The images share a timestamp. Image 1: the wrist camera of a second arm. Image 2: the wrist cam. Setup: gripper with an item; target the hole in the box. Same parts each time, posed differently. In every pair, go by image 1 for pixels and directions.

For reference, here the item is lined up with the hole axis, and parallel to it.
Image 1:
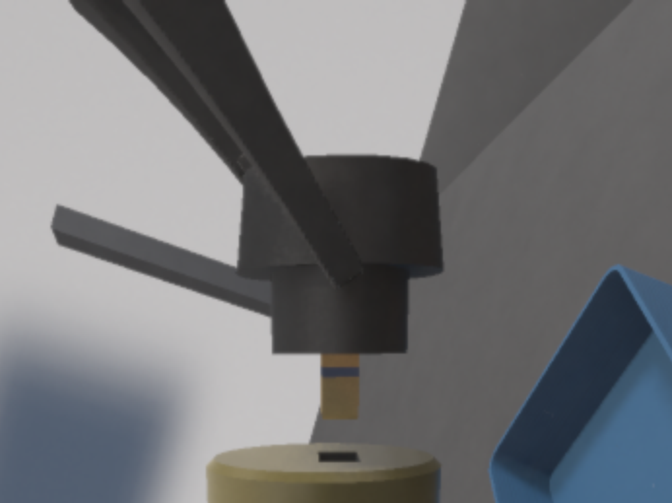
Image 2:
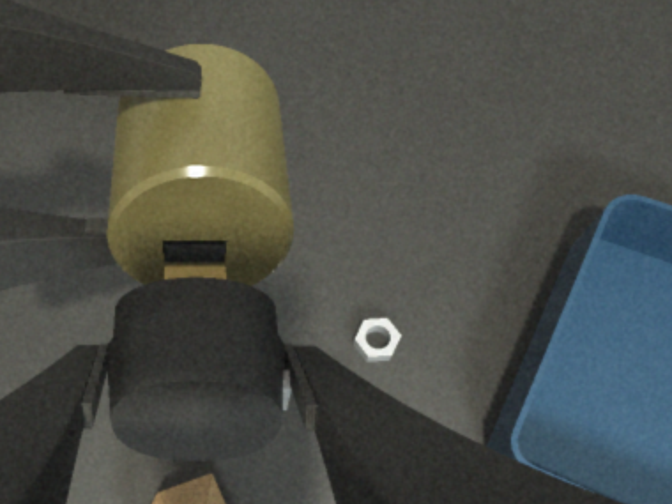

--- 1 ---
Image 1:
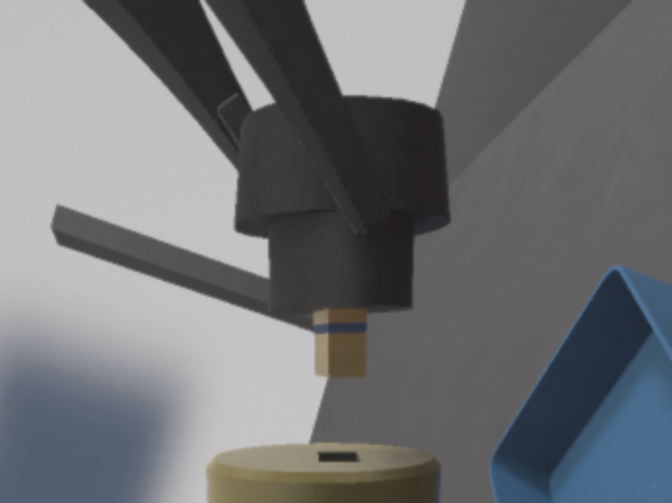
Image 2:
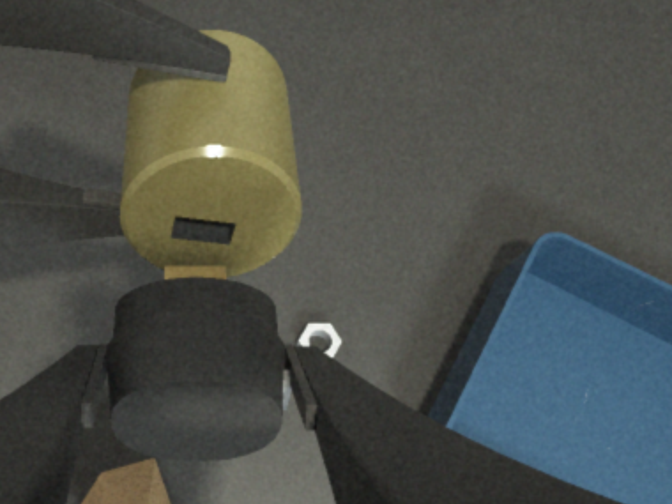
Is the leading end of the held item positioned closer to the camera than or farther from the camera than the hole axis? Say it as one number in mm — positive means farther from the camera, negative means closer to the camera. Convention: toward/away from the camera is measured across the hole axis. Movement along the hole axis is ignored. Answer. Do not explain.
-2.2
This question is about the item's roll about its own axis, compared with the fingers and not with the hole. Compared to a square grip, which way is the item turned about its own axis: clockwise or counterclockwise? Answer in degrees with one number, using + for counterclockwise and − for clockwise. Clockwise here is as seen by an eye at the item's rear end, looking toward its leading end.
0.0
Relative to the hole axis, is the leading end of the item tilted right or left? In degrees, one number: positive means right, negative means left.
0.0

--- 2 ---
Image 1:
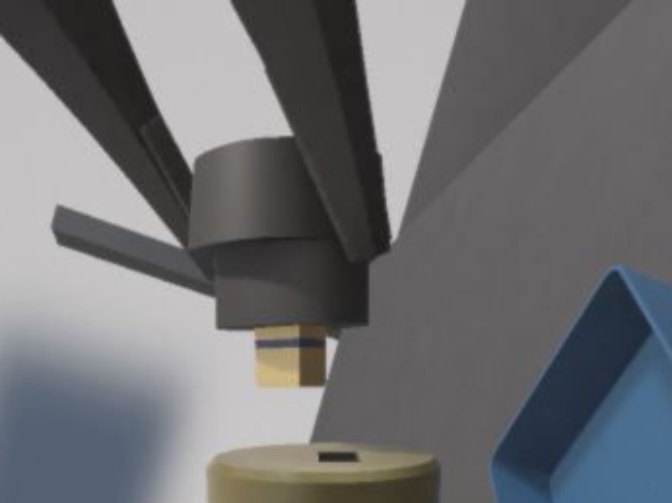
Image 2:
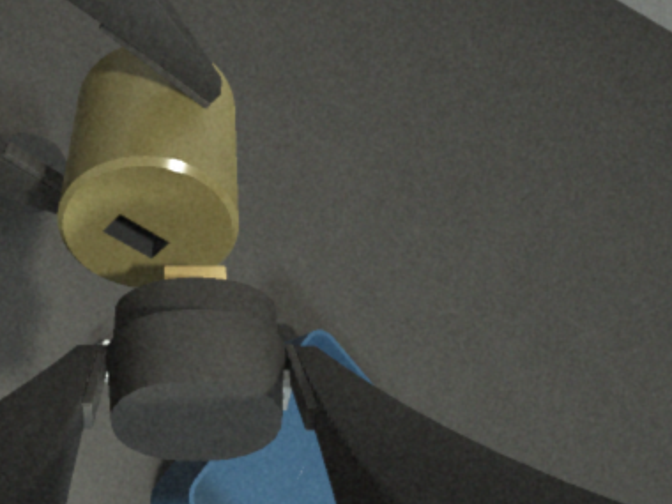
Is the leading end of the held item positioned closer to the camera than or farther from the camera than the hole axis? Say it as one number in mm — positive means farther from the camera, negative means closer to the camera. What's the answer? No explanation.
11.5
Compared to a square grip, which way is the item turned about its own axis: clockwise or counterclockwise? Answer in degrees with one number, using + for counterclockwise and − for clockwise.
0.0
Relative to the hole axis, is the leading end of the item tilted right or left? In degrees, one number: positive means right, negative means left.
0.0

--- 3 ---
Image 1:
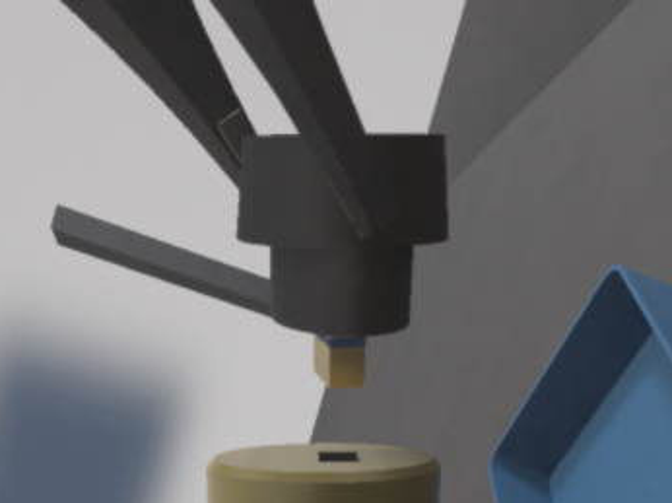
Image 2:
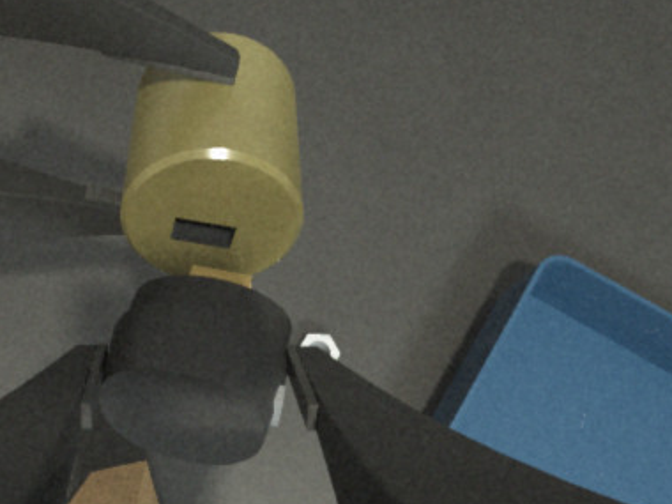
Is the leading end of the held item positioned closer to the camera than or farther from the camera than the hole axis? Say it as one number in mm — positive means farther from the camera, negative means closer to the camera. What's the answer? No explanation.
5.1
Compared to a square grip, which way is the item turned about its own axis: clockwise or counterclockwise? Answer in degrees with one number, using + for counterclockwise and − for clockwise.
-0.3
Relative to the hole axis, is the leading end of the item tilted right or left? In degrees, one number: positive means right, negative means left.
-0.6
